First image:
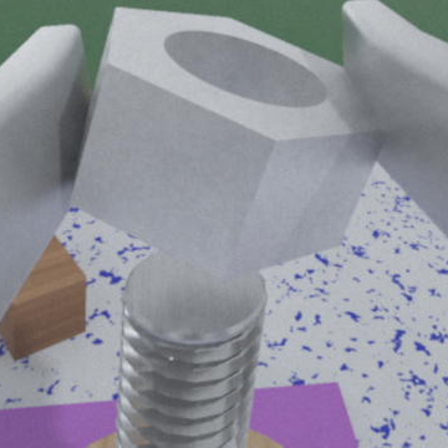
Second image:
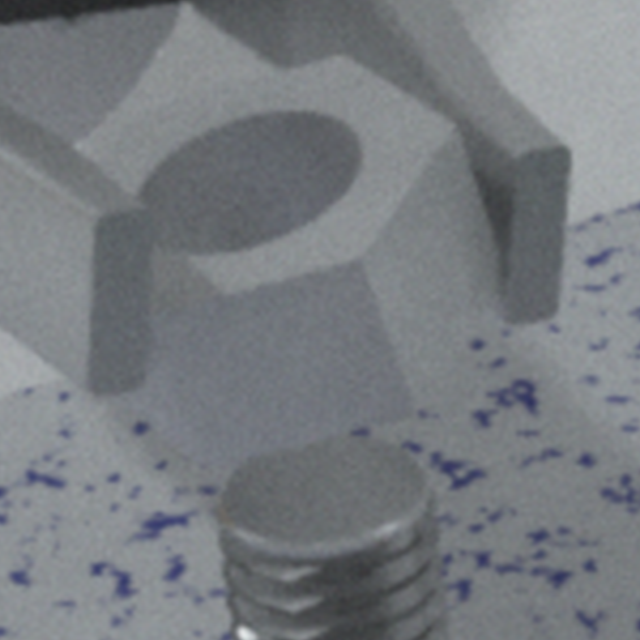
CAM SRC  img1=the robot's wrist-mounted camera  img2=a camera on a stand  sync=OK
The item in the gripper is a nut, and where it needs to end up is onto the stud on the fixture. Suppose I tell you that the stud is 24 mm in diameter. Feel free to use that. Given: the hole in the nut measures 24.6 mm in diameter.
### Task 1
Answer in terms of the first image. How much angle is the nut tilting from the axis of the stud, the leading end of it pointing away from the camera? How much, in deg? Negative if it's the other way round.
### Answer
-1
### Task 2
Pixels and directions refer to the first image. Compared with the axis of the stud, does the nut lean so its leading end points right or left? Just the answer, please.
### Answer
left
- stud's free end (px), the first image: (197, 284)
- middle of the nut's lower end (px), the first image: (206, 184)
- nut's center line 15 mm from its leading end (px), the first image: (236, 98)
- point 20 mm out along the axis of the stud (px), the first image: (207, 179)
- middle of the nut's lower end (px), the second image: (305, 336)
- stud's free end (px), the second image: (323, 487)
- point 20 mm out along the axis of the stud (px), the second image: (303, 326)
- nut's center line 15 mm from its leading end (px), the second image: (263, 223)
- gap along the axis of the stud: 18.9 mm
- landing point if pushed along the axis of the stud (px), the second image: (324, 488)
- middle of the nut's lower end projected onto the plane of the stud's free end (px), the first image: (197, 283)
